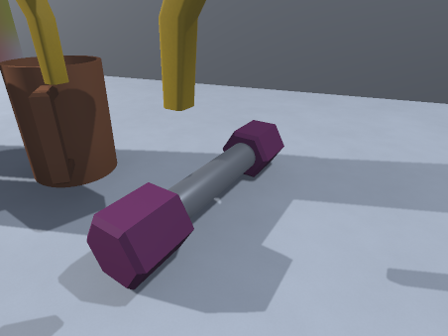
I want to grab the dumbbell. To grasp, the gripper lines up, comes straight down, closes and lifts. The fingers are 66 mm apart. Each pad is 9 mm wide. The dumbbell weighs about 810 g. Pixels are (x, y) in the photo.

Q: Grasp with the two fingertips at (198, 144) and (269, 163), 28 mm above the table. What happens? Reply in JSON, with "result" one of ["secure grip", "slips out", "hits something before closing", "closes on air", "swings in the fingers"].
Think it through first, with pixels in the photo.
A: Way in: clear.
The fingers overlap it by 4 mm from their tips.
They meet a corner or a slope.
That's too steep for friction to hold.
Answer: {"result": "slips out"}
